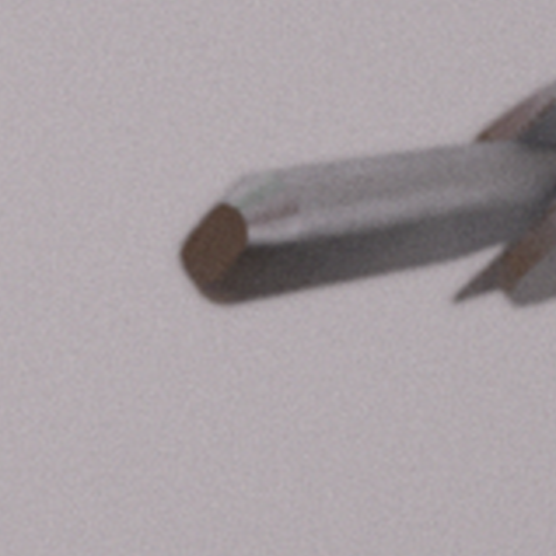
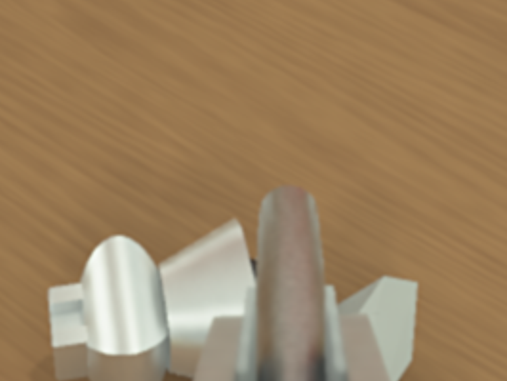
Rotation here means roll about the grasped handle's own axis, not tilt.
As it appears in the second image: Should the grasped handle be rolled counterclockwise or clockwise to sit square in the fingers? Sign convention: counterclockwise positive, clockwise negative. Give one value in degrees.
+4.6
